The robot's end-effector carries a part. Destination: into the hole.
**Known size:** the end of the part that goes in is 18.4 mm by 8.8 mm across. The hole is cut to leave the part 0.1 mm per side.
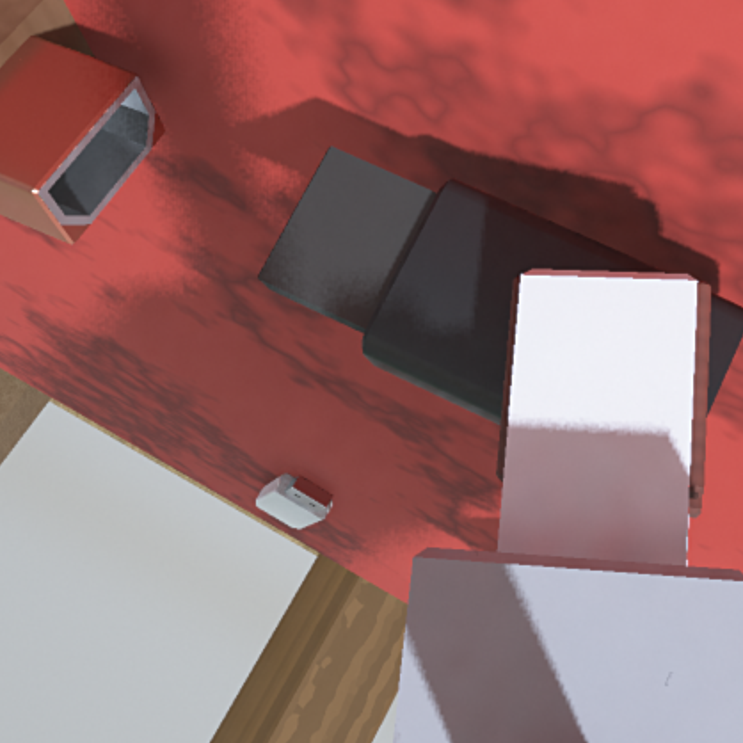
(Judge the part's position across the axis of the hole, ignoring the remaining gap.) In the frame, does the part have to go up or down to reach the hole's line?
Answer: It has to go down in the frame.
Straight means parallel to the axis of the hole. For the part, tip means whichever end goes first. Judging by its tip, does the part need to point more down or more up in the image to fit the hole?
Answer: down
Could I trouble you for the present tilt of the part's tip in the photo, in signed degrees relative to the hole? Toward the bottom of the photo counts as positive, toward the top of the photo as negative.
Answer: -3°
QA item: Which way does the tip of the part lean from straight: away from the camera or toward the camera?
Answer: The tip leans 5° toward the camera.
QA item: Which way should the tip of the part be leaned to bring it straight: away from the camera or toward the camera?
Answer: The tip should be leaned 5° away from the camera.
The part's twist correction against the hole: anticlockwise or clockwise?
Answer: The twist correction is clockwise.
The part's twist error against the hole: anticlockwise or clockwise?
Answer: The twist error is anticlockwise.
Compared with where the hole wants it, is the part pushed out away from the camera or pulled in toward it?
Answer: Pulled in
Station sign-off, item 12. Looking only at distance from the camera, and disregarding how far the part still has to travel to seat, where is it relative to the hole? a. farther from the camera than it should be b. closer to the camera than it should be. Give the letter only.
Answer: b
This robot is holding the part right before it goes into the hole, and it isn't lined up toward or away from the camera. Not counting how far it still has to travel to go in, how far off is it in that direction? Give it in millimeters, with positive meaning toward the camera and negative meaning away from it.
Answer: +3.5 mm
